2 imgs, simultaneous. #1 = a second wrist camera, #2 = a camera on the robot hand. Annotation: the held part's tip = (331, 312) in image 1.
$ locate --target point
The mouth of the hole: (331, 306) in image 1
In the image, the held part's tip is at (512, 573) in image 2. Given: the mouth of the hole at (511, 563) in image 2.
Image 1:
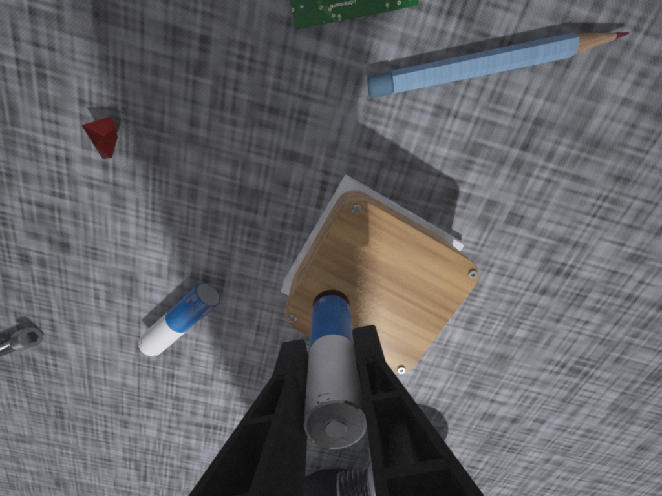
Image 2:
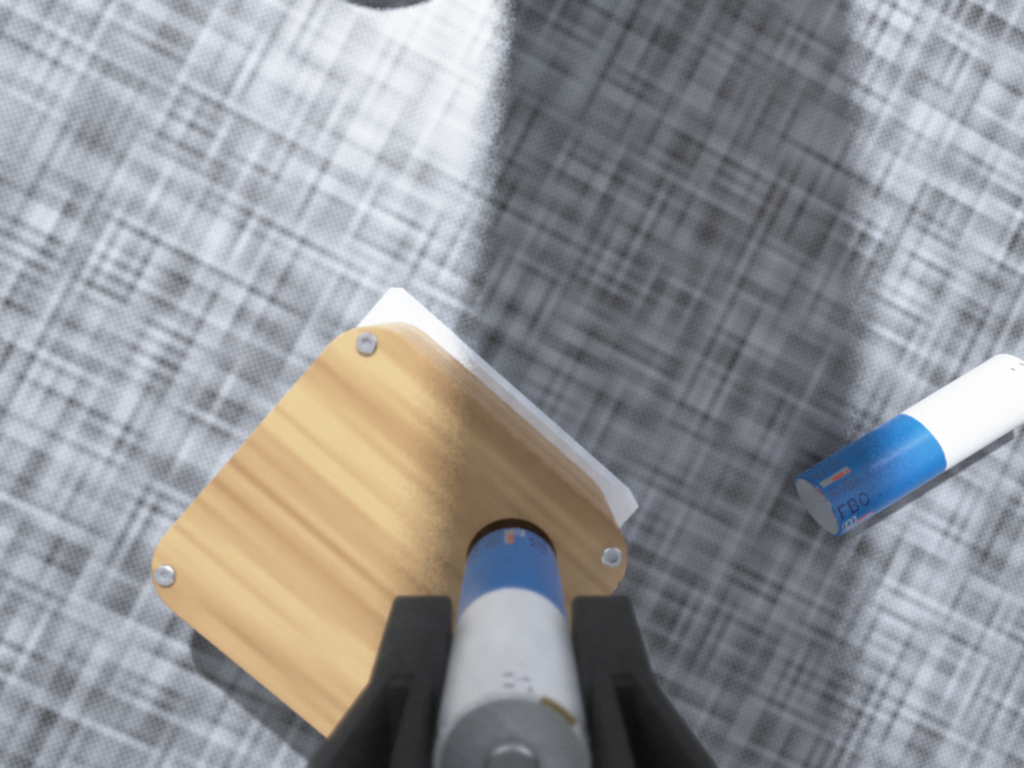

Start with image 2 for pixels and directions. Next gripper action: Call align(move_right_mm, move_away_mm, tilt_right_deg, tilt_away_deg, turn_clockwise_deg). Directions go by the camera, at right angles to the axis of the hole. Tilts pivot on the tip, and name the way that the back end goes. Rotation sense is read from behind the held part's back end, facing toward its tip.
align(-0.1, -0.1, 0, 0, 0)
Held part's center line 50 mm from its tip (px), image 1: (334, 388)
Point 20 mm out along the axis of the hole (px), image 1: (332, 329)
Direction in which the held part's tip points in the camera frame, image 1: [-0.02, -0.31, 0.95]
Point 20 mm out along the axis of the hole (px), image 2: (511, 600)
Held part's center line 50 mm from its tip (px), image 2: (512, 701)
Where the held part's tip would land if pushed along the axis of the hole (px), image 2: (512, 563)
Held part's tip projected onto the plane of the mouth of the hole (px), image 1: (331, 306)
